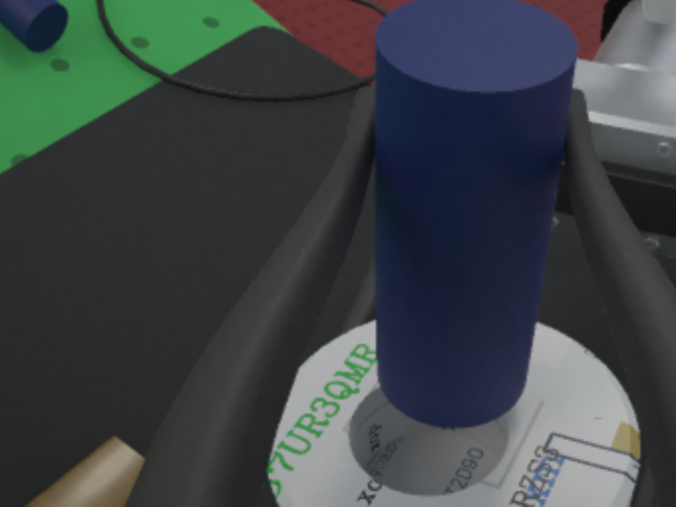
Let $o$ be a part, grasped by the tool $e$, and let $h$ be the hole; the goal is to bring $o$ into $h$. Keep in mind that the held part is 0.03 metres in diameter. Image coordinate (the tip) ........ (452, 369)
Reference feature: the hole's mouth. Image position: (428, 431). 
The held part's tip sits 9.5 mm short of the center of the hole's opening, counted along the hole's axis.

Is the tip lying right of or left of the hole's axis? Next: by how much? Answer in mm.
right, 5.3 mm
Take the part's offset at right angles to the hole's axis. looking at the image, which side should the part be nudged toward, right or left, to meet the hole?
left
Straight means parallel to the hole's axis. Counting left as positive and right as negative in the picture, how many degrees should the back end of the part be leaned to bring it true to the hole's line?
4°
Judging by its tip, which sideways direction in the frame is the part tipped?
Left
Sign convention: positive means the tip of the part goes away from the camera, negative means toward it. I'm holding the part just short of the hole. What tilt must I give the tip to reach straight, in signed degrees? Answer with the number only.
-2
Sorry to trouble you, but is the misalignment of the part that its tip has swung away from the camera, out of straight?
Yes
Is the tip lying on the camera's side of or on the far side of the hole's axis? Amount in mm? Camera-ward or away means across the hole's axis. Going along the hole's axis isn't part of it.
far side, 8.8 mm
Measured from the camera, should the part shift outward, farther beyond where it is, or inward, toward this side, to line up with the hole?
Inward
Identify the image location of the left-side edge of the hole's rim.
(348, 432)
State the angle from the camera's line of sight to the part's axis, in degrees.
38 degrees
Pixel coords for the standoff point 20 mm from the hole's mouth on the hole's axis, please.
(424, 370)
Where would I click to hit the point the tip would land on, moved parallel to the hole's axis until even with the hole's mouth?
(452, 397)
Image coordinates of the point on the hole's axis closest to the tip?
(426, 404)
